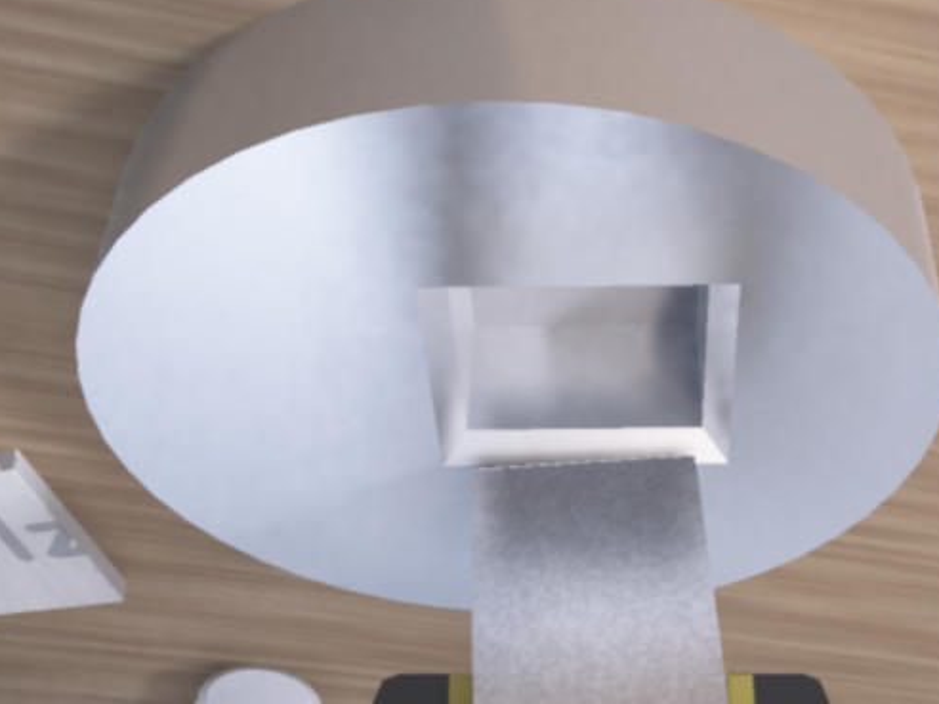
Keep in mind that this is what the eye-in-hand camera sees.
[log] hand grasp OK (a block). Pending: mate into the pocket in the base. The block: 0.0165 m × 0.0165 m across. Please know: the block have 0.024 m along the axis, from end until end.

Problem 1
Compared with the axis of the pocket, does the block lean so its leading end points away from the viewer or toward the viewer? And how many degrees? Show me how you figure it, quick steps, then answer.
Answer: If it were straight, the block would be seen about 60° from end-on
It's seen about 60° from end-on
Its back end leans 60 - 60 = 0°
Answer: 0°
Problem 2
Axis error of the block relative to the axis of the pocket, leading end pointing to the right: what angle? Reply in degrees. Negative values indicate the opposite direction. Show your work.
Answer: Leading end at (583, 518)
10 mm back along its center line: (592, 643)
If it were straight, that would be at (582, 644)
The difference has a component of 9.8 px to the right
At about 13.82 px/mm, that's 9.8 / 13.82 = 0.7 mm
Its back end leans asin(0.7 / 10) = 4° that way, so its leading end points to the left
Answer: -4
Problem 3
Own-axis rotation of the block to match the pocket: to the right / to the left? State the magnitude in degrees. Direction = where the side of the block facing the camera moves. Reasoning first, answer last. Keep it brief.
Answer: Across its leading end, its midline runs from (476, 525) to (690, 511)
Matched to the pocket, that would run from (476, 526) to (690, 510)
So it's rolled about 1° to the right
Answer: left, 1°
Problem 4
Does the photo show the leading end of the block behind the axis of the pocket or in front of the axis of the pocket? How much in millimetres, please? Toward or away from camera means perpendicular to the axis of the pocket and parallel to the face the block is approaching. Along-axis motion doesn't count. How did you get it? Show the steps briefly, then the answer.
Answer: Leading end at (583, 518), pocket at (581, 381)
Gap along the axis ≈ 0.8 mm
Pushed straight in, it lands at (584, 509)
Its miss has a component of 128.1 px away from the viewer
Scale that way ≈ 7.51 px/mm
Offset = 128.1 / 7.51 = 17.1 mm
Answer: behind, 17.1 mm
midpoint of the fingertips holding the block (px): (601, 688)
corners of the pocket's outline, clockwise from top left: (445, 304), (711, 301), (703, 449), (465, 451)
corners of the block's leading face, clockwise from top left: (470, 466), (694, 451), (686, 565), (482, 579)
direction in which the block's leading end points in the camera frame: [-0.07, -0.66, 0.74]
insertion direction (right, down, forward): [0.00, -0.67, 0.74]
